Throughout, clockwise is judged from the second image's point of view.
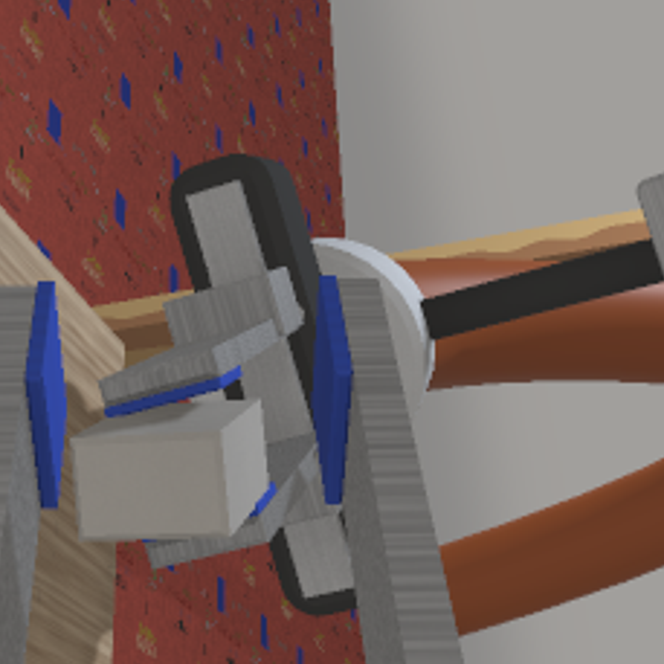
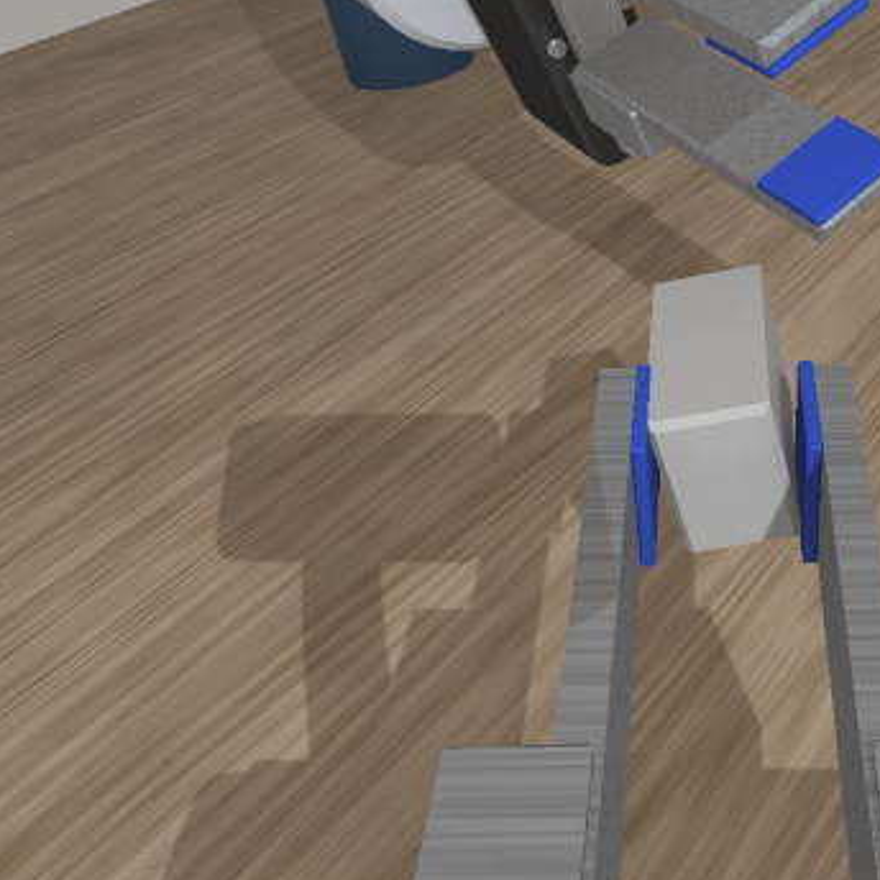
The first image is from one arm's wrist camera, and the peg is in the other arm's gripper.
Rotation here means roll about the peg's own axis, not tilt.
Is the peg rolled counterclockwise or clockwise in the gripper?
counterclockwise

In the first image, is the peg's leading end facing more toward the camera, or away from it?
toward

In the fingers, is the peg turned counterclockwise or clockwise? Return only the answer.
counterclockwise
